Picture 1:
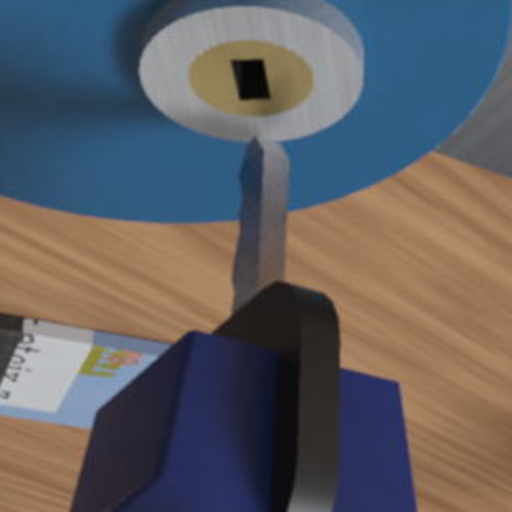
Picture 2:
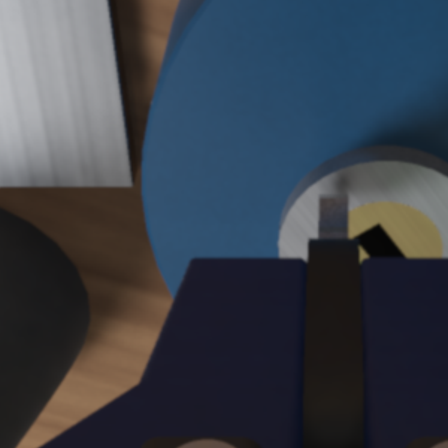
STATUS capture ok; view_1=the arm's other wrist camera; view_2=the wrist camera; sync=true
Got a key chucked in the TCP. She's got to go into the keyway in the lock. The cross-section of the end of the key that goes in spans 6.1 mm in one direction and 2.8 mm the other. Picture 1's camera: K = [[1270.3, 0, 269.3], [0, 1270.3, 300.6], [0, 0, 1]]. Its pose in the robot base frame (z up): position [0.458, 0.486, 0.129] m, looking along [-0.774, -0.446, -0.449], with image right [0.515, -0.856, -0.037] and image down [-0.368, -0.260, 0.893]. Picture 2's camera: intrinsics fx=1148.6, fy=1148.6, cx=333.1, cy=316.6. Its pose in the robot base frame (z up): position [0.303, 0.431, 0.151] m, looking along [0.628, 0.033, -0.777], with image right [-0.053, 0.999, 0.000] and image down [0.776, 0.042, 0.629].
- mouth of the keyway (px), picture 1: (251, 79)
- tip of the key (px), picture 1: (263, 144)
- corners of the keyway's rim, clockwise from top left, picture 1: (230, 59), (263, 58), (271, 99), (239, 100)
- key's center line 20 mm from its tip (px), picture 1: (255, 322)
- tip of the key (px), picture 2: (333, 202)
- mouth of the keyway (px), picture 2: (383, 251)
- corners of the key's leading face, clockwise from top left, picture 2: (319, 194), (348, 194), (347, 210), (319, 210)
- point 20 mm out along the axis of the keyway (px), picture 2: (391, 384)
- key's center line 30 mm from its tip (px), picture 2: (333, 419)
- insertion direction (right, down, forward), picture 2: [0.00, -0.63, 0.78]
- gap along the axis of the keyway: 1.6 mm
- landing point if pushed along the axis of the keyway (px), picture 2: (333, 193)
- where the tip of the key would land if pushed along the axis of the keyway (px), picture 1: (264, 130)

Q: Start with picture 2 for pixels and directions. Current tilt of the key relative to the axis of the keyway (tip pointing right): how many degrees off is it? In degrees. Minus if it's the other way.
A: 0

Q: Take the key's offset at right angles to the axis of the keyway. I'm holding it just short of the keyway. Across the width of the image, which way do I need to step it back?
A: To the right.

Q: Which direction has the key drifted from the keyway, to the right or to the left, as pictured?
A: It has drifted to the left.

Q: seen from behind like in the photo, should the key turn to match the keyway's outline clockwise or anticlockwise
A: anticlockwise

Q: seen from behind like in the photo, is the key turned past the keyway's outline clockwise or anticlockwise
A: clockwise

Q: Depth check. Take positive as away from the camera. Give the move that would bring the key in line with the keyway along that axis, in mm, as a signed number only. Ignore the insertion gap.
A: +7.2

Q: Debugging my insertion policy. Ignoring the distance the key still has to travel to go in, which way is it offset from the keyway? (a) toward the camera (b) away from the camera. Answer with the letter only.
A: a

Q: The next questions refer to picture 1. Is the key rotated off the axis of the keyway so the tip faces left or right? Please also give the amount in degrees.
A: 0°

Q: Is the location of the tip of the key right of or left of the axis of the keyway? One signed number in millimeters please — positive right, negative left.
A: 1.5

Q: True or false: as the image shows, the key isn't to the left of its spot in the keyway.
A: True

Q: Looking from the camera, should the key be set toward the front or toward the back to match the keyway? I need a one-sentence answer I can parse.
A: It should be set toward the front.
